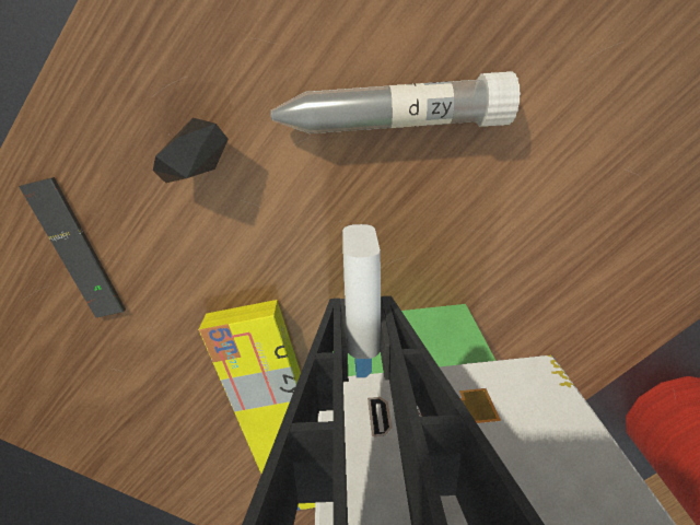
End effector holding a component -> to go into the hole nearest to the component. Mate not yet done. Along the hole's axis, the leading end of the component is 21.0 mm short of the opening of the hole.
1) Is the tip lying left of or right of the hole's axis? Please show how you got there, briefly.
Tip at (362, 361), hole at (379, 415)
Gap along the axis ≈ 21.0 mm
Pushed straight in, it lands at (368, 415)
Its miss has a component of 11.2 px left
Scale that way ≈ 3.25 px/mm
Offset = 11.2 / 3.25 = 3.4 mm
Final answer: Left

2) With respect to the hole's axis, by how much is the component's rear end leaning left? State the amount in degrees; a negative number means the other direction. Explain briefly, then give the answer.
Tip at (362, 361)
30 mm back along its center line: (361, 269)
If it were straight, that would be at (352, 269)
The difference has a component of 8.1 px right
At about 3.9 px/mm, that's 8.1 / 3.9 = 2.1 mm
Its rear end leans asin(2.1 / 30) = 4° that way, so its tip points left
Final answer: -4
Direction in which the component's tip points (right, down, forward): [0.03, 0.89, 0.45]
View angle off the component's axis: 50°
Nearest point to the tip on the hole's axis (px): (374, 361)
